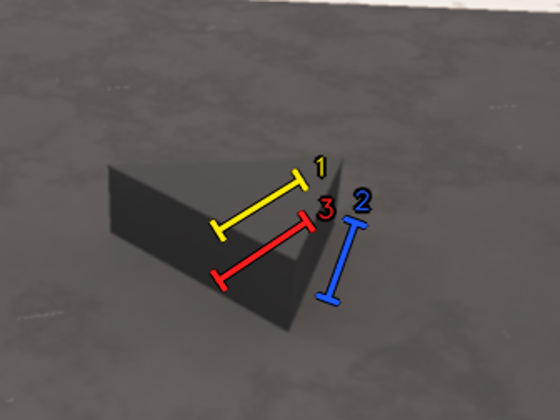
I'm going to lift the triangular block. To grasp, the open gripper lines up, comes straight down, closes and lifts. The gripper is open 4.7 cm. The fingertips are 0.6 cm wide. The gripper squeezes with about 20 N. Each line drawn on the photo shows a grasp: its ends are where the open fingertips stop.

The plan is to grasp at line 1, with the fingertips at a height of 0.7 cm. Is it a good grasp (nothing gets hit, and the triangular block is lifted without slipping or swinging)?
No
